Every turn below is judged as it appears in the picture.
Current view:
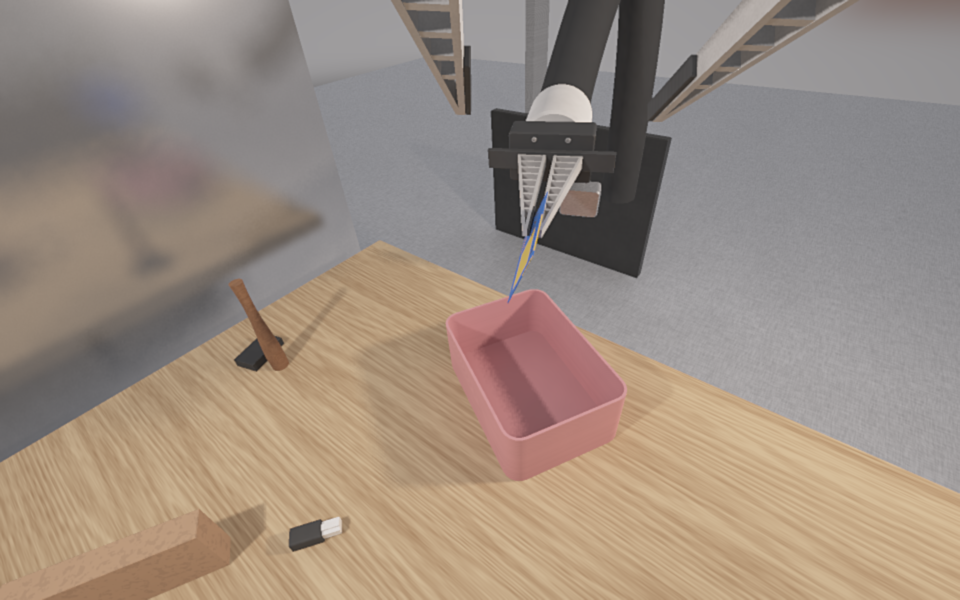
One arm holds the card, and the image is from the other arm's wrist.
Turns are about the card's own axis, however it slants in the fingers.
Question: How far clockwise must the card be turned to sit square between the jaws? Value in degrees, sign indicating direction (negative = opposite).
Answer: -21

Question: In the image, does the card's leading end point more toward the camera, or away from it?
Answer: Toward
